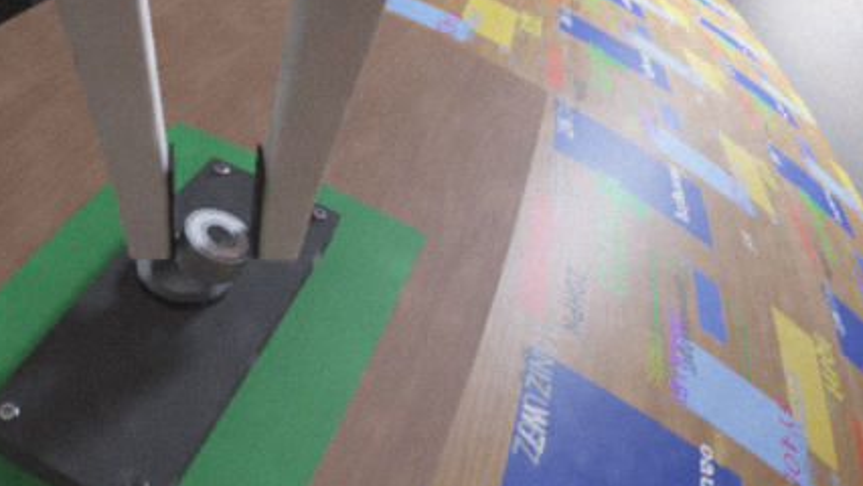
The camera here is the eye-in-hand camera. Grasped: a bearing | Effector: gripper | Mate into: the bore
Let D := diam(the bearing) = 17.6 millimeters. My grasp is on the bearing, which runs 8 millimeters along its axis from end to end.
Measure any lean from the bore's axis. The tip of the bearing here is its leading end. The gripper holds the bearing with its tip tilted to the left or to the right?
The tip is tilted to the left.
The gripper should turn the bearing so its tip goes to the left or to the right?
So the tip goes to the right.
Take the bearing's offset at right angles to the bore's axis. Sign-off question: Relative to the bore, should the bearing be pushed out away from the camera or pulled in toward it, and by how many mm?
Out away from the camera, 1.6 mm
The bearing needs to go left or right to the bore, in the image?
Left
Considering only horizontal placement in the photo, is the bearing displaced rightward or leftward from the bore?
It's displaced rightward.
